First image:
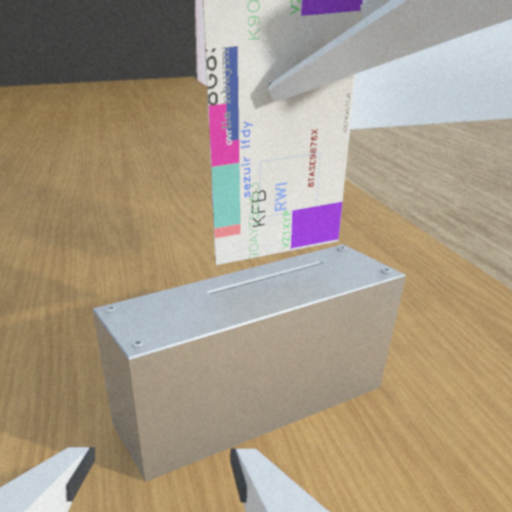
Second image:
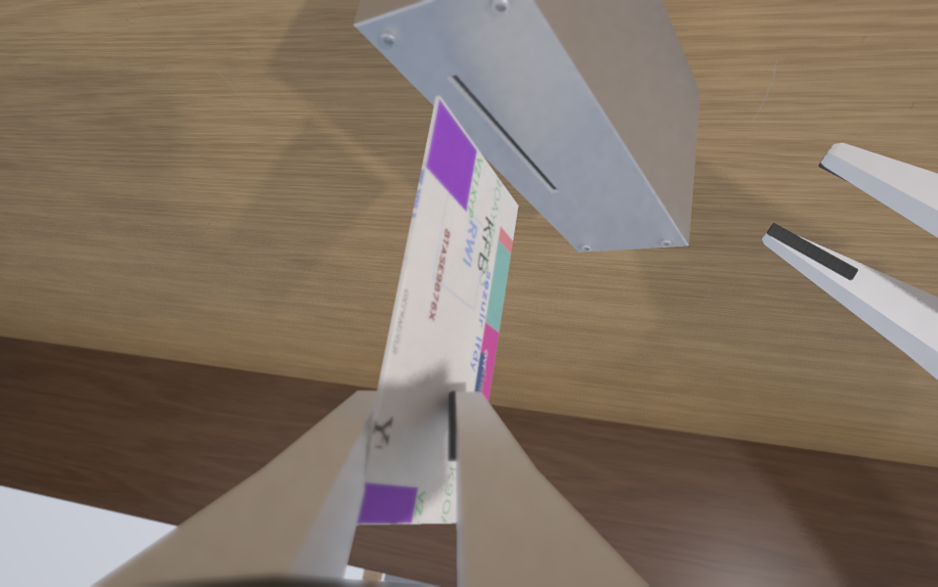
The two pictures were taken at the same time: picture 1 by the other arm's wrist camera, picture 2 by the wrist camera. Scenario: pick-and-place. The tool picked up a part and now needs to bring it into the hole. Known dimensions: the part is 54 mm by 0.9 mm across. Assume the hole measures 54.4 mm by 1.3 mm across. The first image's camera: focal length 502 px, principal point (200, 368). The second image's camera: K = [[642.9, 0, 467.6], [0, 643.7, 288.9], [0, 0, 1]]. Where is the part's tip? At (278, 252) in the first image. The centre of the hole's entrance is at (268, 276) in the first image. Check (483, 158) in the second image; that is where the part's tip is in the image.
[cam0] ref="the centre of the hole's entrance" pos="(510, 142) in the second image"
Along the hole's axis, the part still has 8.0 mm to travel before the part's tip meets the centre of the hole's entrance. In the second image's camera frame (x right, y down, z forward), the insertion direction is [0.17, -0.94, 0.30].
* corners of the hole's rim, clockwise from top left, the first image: (210, 291), (318, 262), (320, 263), (212, 292)
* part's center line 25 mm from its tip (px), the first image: (280, 190)
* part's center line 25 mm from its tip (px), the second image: (467, 252)
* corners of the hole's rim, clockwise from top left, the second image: (452, 81), (457, 80), (555, 189), (551, 190)
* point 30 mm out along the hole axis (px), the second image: (491, 249)
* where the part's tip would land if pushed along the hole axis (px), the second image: (488, 130)
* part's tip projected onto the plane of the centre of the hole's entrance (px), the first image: (277, 270)

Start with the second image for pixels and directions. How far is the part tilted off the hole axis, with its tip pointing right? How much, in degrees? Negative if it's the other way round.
-1

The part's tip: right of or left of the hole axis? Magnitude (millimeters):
6.0 mm left

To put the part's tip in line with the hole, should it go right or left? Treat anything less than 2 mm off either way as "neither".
right

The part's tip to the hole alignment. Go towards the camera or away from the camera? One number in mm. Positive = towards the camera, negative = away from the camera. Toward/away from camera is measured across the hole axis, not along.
-3.7

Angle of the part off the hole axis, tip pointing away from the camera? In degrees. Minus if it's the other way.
-2

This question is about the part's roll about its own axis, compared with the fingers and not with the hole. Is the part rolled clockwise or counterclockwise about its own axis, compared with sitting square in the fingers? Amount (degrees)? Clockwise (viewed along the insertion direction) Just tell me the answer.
24° counterclockwise

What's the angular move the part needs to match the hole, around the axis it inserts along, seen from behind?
10 degrees counterclockwise
